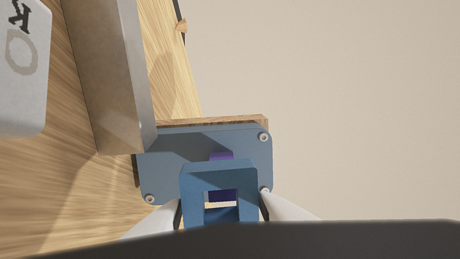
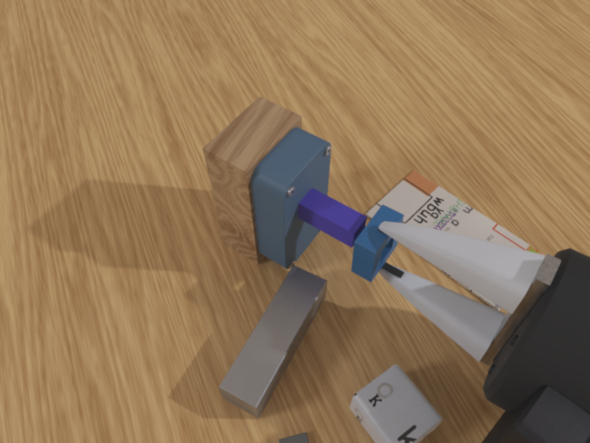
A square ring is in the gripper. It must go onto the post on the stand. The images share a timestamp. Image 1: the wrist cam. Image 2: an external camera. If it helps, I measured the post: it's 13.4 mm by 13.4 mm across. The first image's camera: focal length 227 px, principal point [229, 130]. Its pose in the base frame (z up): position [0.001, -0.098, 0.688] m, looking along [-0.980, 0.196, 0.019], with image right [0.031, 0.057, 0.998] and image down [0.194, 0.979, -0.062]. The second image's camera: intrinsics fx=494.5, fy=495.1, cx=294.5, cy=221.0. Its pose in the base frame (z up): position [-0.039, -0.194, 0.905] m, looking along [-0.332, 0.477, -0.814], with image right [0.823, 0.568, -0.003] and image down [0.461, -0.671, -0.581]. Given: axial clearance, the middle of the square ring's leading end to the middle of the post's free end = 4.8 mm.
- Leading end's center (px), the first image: [219, 192]
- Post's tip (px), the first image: [222, 188]
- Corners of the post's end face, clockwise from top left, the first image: [206, 175], [236, 173], [237, 200], [208, 202]
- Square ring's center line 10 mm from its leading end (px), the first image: [220, 203]
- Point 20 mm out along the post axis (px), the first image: [222, 212]
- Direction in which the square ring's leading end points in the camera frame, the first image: [-0.07, -0.18, 0.98]
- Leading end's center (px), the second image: [366, 238]
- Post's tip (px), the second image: [359, 232]
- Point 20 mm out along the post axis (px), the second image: [392, 250]
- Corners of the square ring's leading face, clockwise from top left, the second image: [383, 203], [377, 235], [350, 272], [353, 241]
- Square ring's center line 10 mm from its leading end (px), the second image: [383, 247]
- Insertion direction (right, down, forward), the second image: [-0.82, -0.46, 0.33]
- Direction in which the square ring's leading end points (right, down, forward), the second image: [-0.81, -0.45, 0.37]
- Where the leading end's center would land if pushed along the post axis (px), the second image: [358, 234]
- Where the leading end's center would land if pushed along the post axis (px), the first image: [219, 187]

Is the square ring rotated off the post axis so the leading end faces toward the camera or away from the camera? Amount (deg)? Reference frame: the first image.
Away, 1°

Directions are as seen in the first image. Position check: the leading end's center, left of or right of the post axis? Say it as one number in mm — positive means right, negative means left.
-1.2

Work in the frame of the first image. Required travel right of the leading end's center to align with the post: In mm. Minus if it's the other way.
+1.2
